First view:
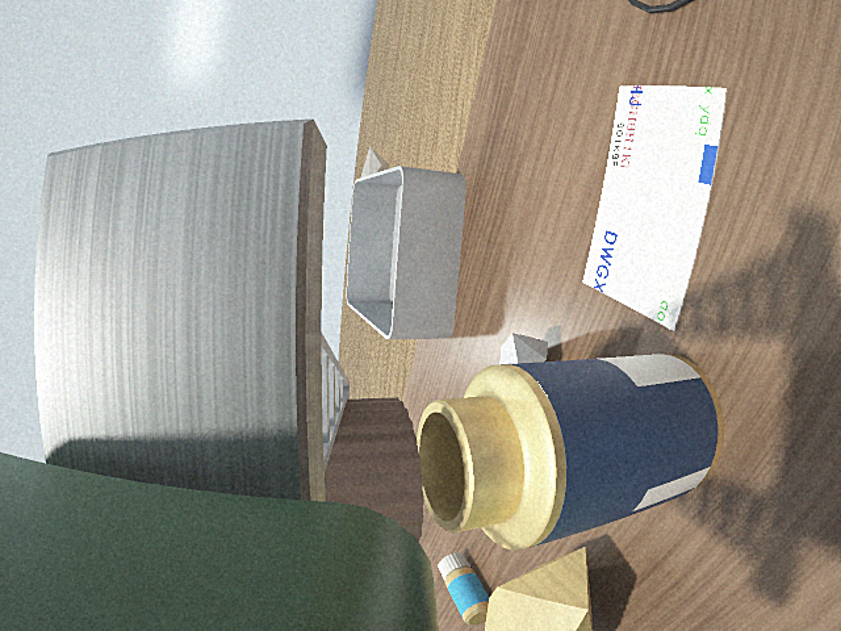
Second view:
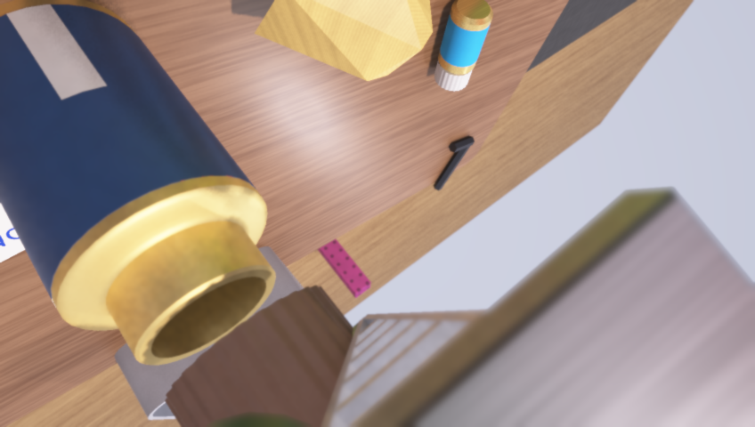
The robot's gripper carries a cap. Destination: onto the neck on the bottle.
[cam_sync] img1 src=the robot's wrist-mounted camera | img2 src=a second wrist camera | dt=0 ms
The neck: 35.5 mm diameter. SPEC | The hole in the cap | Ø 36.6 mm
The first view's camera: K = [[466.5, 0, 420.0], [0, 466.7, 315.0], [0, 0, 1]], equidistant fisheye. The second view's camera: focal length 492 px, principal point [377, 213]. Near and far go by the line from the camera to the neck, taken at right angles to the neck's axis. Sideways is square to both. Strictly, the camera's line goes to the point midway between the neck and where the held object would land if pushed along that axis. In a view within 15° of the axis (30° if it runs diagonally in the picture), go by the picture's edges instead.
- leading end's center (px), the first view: [399, 476]
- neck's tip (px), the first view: [439, 467]
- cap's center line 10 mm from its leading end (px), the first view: [361, 479]
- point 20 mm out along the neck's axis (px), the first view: [364, 475]
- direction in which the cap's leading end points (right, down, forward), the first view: [0.96, 0.01, 0.29]
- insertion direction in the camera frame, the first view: [0.93, 0.00, 0.36]
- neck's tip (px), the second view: [212, 317]
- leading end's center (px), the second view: [250, 343]
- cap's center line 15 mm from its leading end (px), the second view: [287, 396]
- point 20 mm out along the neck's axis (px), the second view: [259, 388]
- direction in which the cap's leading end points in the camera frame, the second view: [-0.63, -0.73, 0.25]
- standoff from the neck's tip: 9.8 mm
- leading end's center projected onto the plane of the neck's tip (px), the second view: [228, 311]
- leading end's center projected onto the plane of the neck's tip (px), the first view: [434, 472]
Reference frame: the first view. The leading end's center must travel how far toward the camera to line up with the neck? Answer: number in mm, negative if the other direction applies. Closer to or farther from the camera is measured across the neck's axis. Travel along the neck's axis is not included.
4.1
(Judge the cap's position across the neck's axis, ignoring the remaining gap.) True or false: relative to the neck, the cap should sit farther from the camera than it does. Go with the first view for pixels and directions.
False
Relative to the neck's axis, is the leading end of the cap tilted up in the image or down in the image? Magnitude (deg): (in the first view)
down, 1 degree
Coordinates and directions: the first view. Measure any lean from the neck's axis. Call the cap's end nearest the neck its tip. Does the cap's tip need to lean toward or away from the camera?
It needs to lean away from the camera.
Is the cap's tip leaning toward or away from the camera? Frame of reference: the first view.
It's leaning toward the camera.
